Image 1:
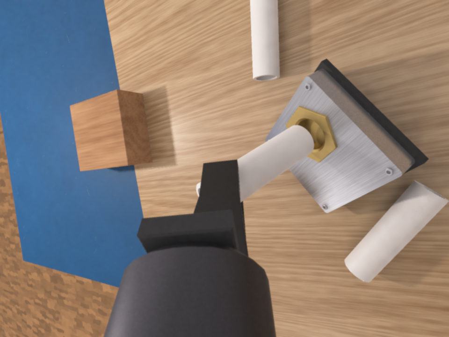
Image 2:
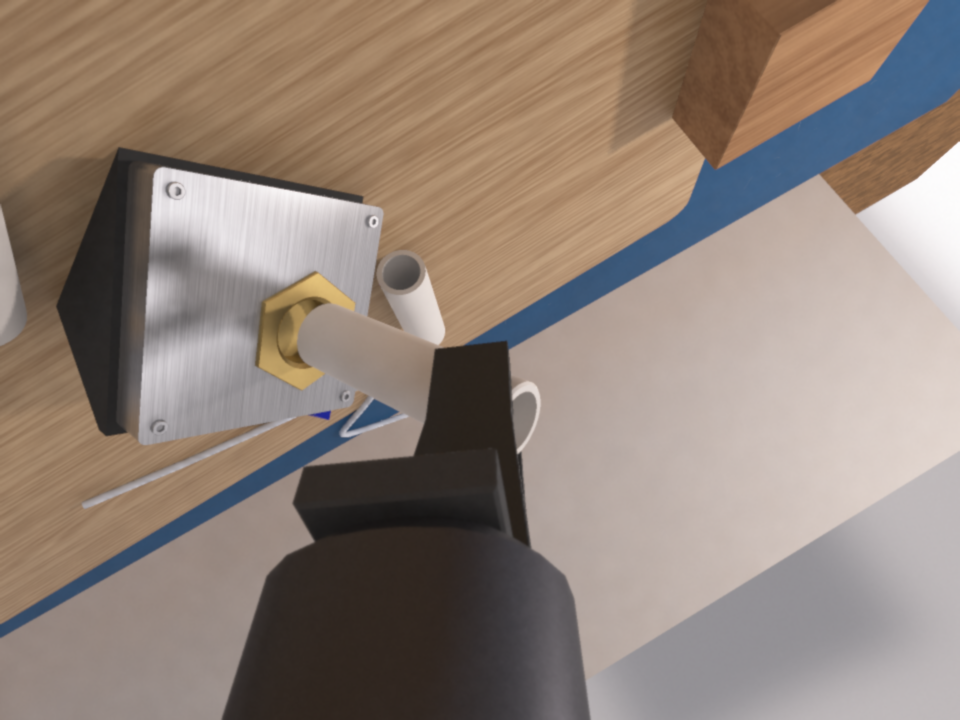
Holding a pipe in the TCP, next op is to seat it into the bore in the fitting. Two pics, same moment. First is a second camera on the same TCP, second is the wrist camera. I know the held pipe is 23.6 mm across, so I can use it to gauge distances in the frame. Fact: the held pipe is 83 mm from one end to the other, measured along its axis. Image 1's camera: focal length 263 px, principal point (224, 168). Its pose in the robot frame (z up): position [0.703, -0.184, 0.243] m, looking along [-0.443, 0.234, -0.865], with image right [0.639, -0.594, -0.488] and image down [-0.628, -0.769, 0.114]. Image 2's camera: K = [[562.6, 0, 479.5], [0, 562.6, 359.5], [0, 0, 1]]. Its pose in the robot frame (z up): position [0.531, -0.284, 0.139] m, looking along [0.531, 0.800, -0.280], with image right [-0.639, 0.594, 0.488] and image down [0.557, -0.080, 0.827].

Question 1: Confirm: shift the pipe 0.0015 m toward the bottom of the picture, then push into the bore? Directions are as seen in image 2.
Yes. It's already straight, so go ahead.
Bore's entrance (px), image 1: (308, 135)
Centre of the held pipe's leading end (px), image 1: (300, 140)
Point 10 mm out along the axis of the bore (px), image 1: (299, 141)
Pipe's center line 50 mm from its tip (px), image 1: (248, 174)
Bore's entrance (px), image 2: (310, 333)
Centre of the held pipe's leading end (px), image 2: (325, 335)
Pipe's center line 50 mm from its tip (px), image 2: (428, 382)
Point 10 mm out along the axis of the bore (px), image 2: (327, 341)
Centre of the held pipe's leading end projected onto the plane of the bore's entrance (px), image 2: (312, 329)
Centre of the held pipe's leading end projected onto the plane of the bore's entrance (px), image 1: (307, 135)

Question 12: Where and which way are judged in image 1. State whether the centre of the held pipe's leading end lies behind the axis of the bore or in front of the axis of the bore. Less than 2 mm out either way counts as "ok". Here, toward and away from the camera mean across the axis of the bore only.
ok

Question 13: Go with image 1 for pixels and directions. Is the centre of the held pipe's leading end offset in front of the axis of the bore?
No
